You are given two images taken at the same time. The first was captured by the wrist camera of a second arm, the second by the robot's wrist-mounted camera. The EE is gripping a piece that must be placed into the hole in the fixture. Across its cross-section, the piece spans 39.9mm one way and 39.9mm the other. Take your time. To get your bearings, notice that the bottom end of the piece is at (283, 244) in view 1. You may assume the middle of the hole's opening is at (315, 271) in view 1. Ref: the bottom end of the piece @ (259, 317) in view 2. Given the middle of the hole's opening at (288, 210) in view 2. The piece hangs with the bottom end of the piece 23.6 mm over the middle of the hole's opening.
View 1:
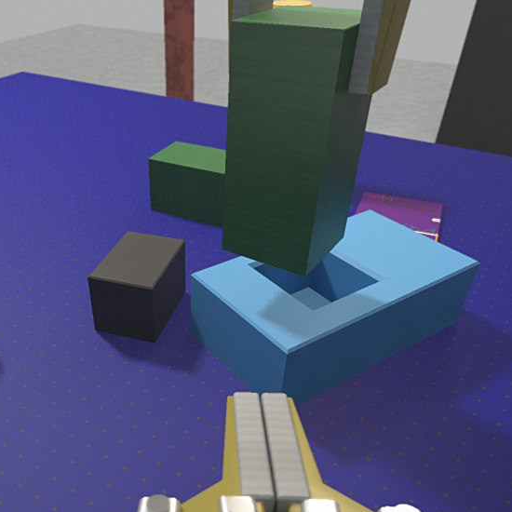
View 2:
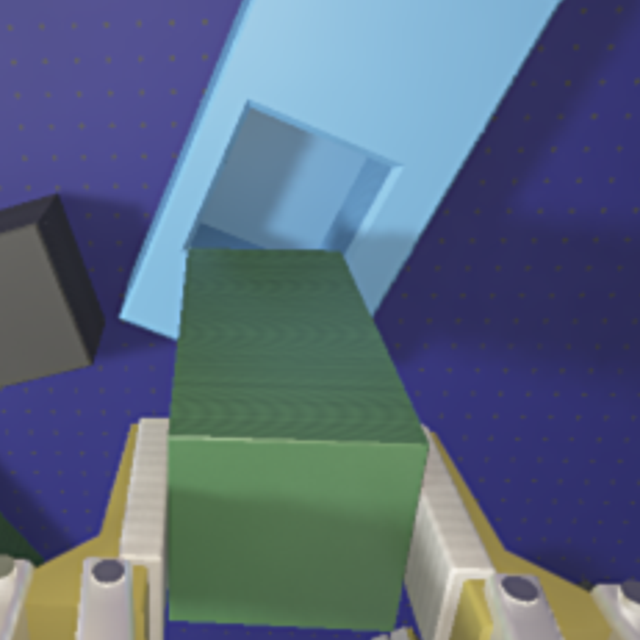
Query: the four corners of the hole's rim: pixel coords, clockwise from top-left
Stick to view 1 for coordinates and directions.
(252, 264), (316, 241), (380, 278), (313, 307)
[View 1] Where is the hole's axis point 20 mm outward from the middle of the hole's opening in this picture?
(321, 235)
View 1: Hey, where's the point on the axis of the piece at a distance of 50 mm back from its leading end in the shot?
(297, 130)
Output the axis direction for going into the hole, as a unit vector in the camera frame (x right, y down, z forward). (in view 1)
[0.03, 0.77, 0.63]
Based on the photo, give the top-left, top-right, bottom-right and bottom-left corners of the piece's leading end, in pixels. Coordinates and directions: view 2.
(187, 247), (340, 249), (326, 382), (186, 379)
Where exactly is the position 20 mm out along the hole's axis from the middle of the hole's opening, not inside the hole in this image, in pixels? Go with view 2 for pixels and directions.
(295, 232)
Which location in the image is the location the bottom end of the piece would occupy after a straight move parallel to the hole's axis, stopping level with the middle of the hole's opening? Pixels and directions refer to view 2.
(254, 284)
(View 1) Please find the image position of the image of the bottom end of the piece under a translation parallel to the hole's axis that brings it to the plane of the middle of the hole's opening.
(277, 287)
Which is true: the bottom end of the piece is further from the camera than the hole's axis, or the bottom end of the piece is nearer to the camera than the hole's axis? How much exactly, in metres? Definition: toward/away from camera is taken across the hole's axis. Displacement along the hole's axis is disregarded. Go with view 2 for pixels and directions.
further, 0.020 m
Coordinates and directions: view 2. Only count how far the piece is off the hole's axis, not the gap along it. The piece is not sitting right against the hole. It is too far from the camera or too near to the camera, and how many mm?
Too far from the camera, by 20 mm.
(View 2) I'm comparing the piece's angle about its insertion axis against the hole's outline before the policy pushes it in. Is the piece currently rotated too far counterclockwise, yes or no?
Yes.
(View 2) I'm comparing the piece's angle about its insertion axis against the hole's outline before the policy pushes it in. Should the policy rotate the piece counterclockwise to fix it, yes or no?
No.
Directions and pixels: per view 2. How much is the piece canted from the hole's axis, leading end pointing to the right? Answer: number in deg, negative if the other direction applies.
0
